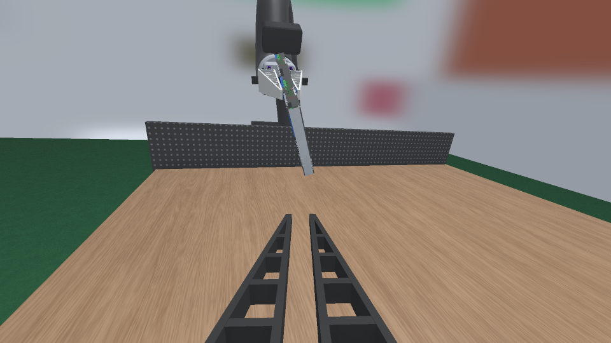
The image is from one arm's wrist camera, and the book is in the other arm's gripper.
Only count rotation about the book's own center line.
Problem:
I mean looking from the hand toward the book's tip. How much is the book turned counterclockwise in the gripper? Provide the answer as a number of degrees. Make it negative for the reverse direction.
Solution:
-16
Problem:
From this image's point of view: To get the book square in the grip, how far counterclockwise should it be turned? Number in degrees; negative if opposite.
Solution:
-16
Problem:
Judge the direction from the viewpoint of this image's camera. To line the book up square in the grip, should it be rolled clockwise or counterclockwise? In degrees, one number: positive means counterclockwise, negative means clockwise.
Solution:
-16
